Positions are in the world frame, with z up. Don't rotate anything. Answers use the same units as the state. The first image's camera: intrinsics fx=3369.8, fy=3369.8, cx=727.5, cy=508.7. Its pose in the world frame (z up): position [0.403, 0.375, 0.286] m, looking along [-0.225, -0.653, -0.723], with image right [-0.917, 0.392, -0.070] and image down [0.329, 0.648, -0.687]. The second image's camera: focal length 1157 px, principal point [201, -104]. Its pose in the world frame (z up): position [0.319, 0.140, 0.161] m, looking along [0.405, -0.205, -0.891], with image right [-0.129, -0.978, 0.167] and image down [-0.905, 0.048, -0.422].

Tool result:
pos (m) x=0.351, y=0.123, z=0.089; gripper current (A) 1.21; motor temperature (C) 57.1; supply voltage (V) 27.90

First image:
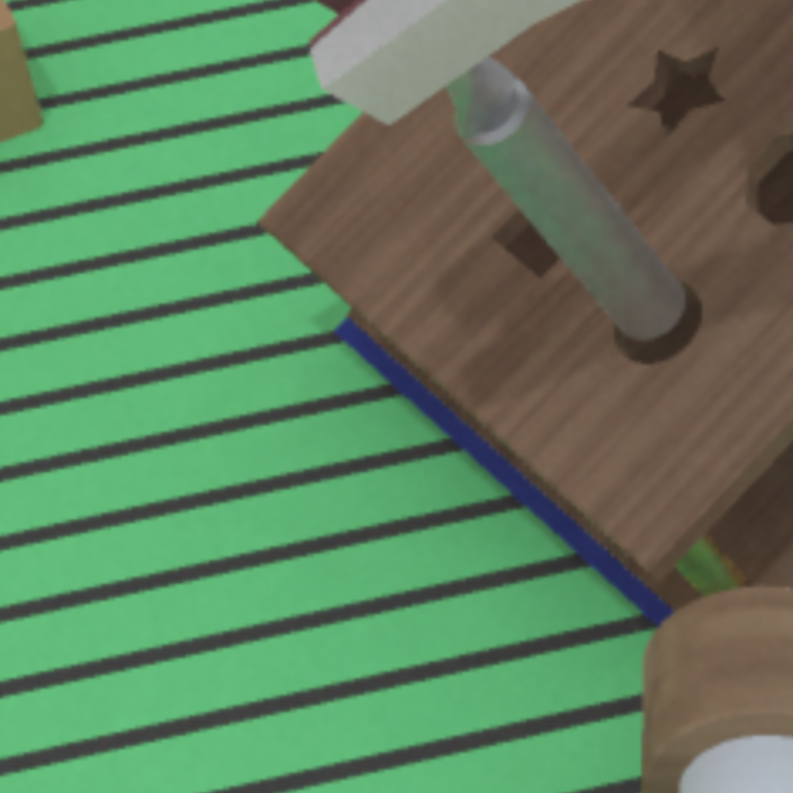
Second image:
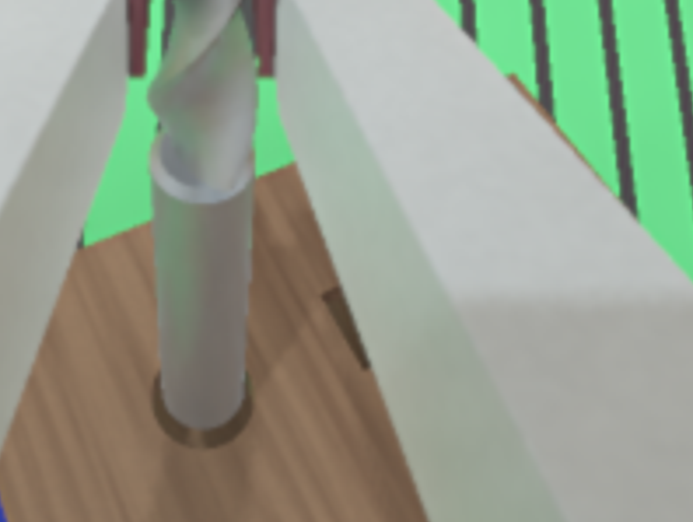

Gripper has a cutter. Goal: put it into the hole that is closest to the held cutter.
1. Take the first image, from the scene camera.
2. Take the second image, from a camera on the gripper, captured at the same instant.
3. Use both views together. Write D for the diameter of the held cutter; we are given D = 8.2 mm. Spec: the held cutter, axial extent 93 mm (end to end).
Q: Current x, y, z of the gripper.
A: x=0.351, y=0.123, z=0.089
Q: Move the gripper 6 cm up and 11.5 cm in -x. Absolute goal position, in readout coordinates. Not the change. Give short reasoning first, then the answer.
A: Now at x=0.351, y=0.123, z=0.089
Move by x=-0.115, y=0.000, z=0.060
x: 0.351 - 0.115 = 0.236
y: 0.123 + 0.000 = 0.123
z: 0.089 + 0.060 = 0.149
=> x=0.236, y=0.123, z=0.149
